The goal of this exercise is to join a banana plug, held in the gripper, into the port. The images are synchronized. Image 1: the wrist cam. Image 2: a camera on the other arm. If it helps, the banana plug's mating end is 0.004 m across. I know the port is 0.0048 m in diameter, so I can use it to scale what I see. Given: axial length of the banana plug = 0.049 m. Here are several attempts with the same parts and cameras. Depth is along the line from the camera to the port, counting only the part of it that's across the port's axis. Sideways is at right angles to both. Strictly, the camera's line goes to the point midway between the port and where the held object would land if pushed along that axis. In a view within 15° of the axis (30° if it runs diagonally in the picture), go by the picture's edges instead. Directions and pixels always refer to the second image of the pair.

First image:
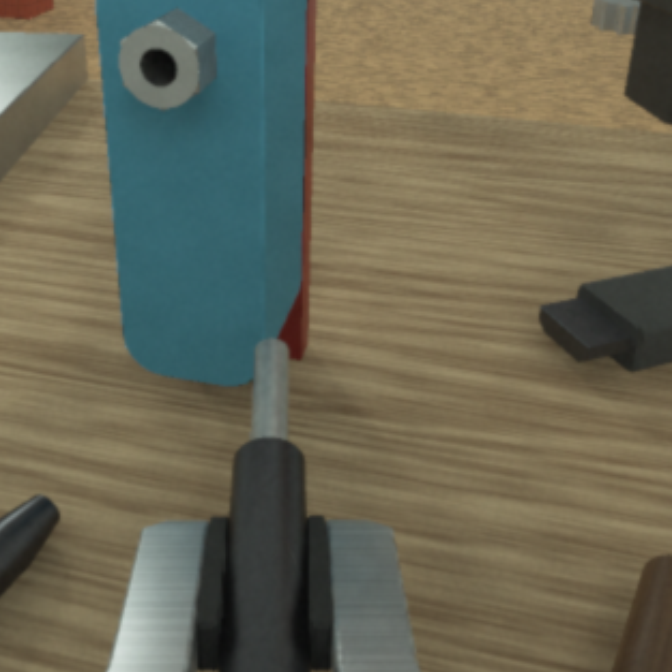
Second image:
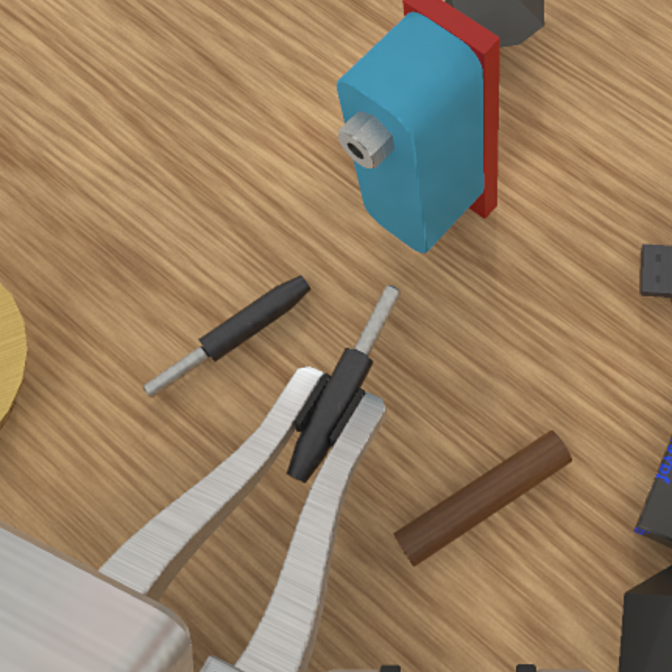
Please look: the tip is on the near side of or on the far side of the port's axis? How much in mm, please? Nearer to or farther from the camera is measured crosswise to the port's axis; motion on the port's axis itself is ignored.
20 mm to the far side

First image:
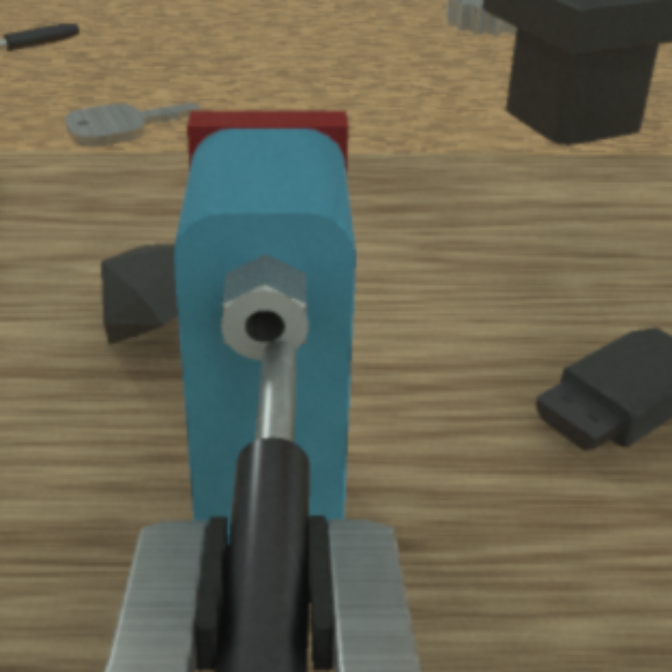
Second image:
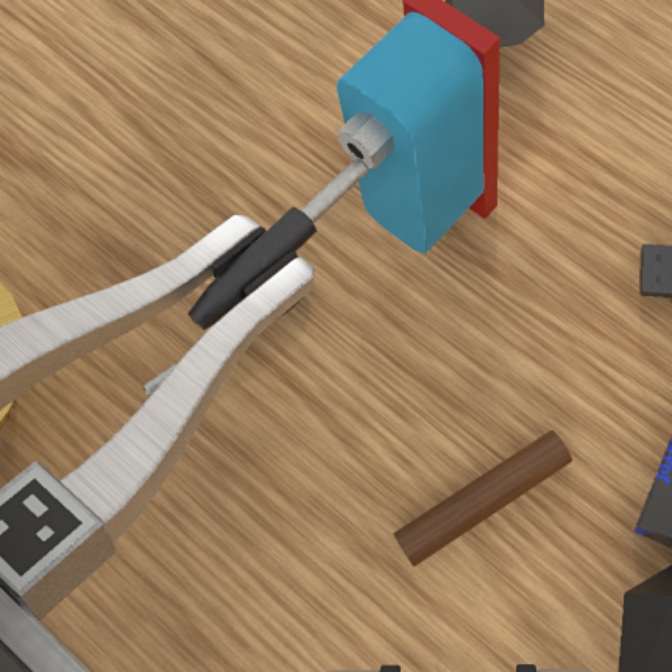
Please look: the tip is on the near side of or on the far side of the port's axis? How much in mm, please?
2 mm to the far side
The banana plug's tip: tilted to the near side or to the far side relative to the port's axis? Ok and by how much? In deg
0.6 degrees to the near side

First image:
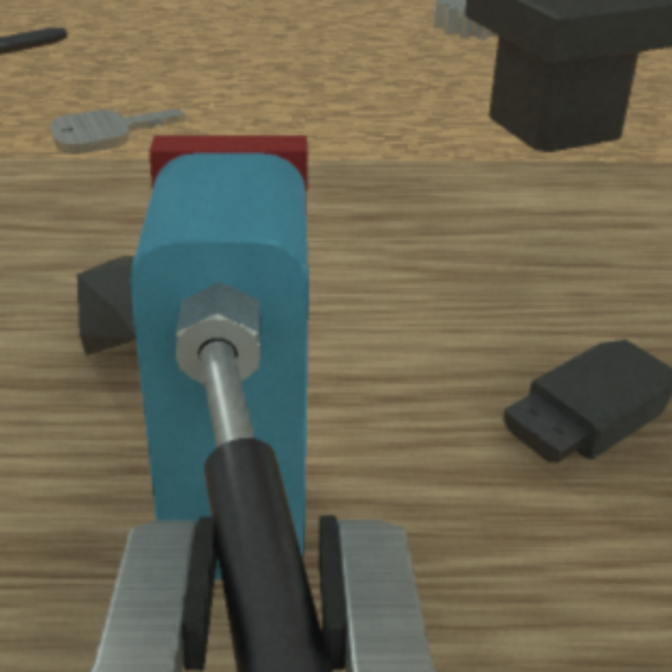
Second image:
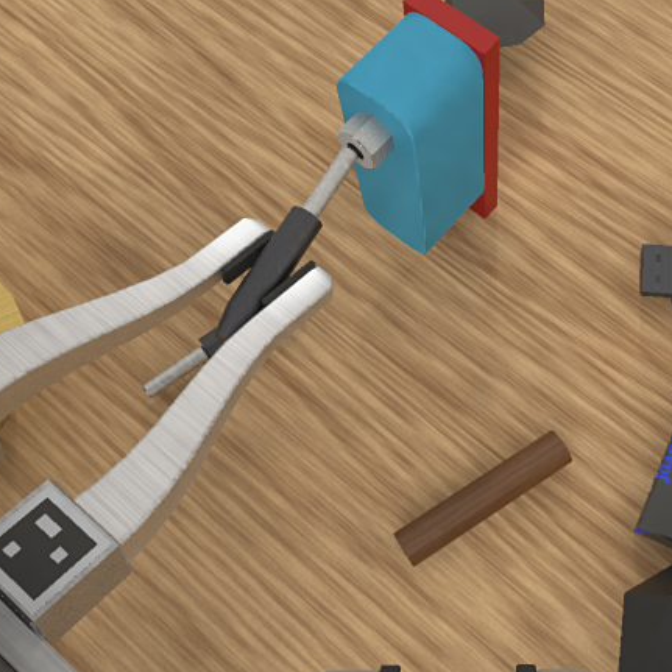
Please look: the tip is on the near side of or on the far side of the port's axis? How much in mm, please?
1 mm to the near side
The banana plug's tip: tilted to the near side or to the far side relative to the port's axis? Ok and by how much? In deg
5.5 degrees to the far side

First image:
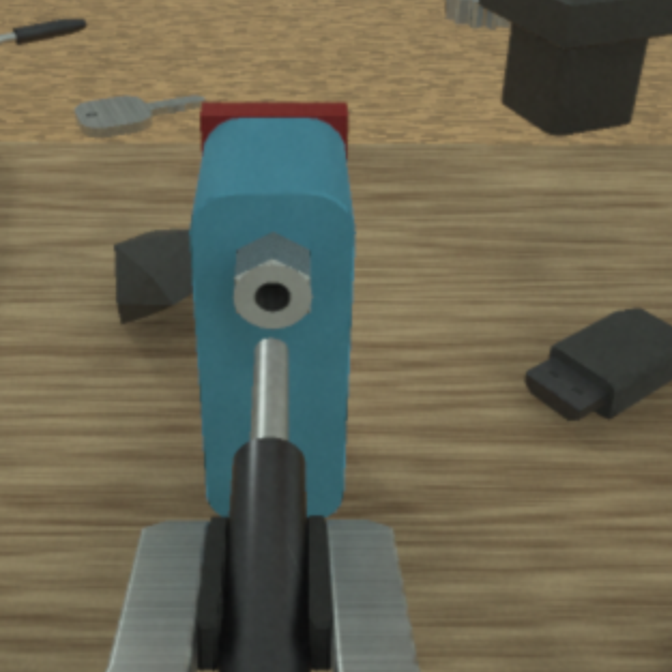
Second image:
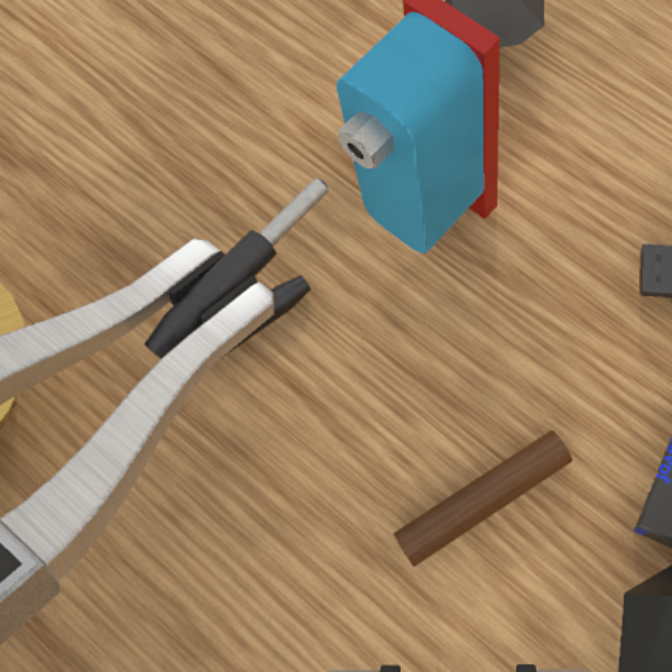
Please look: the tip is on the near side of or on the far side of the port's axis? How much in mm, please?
0 mm
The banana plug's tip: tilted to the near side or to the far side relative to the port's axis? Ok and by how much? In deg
0.0 degrees

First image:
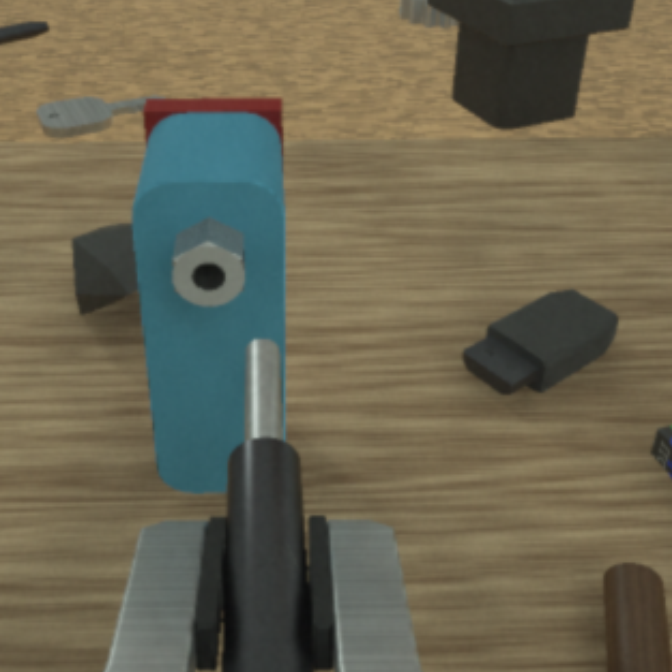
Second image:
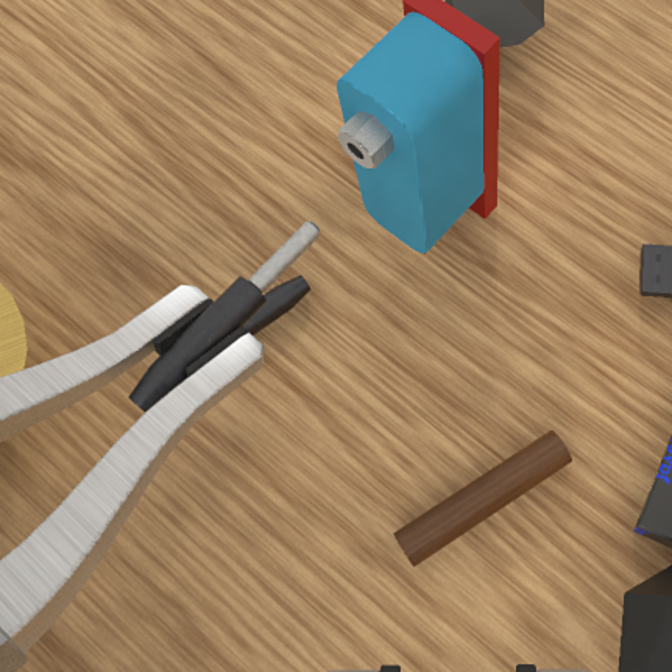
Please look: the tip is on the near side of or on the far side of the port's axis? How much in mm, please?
6 mm to the near side
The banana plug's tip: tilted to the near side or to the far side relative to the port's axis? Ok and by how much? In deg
0.0 degrees
